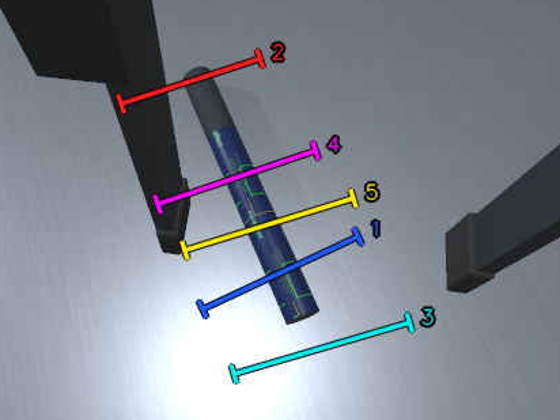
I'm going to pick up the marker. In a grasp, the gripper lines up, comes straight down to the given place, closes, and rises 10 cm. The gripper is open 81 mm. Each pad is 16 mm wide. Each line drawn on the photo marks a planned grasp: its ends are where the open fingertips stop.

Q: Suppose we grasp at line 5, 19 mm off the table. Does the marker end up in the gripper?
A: No.
